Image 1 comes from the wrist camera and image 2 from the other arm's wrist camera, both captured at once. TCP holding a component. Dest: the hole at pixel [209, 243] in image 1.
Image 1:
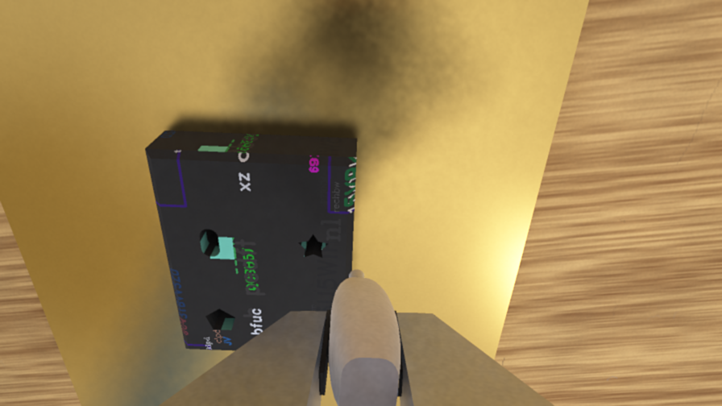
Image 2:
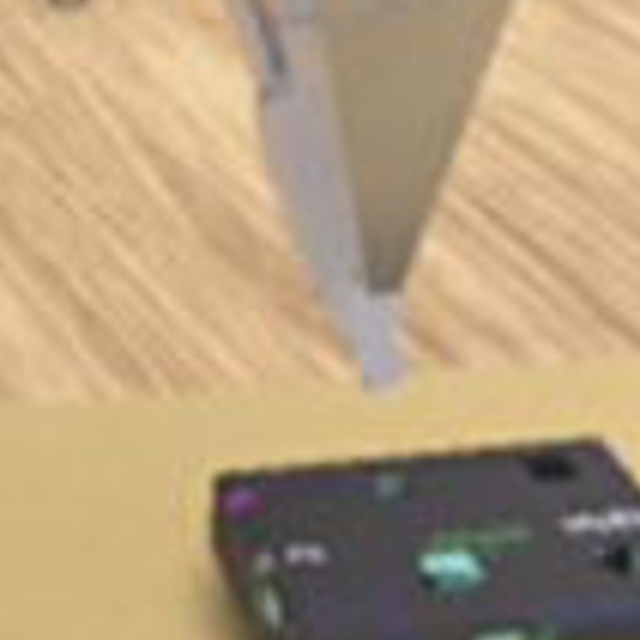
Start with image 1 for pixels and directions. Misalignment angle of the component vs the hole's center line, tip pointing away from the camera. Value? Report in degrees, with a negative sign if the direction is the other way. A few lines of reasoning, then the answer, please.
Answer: Tip at (356, 284)
30 mm back along its center line: (362, 341)
If it were straight, that would be at (353, 398)
The difference has a component of 48.7 px towards the camera
At about 4.42 px/mm, that's 48.7 / 4.42 = 11.0 mm
Its rear end leans asin(11.0 / 30) = 22° that way, so its tip points away from the camera
So: 22

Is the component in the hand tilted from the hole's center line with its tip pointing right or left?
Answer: Right

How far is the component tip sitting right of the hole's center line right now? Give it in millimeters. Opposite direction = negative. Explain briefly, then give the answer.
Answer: Tip at (356, 284), hole at (209, 243)
Gap along the axis ≈ 10.3 mm
Pushed straight in, it lands at (356, 257)
Its miss has a component of 145.7 px right
Scale that way ≈ 4.16 px/mm
Offset = 145.7 / 4.16 = 35.0 mm
So: 35.0

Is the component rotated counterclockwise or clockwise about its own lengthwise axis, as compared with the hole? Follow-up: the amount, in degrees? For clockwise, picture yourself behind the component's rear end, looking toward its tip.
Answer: Clockwise, 2°
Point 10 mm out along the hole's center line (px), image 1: (196, 268)
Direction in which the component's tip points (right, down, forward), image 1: [-0.04, -0.14, 0.99]
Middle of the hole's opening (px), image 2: (448, 579)
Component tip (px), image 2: (386, 381)
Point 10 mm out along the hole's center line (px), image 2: (456, 512)
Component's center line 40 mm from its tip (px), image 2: (299, 119)
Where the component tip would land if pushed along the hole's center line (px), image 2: (380, 446)
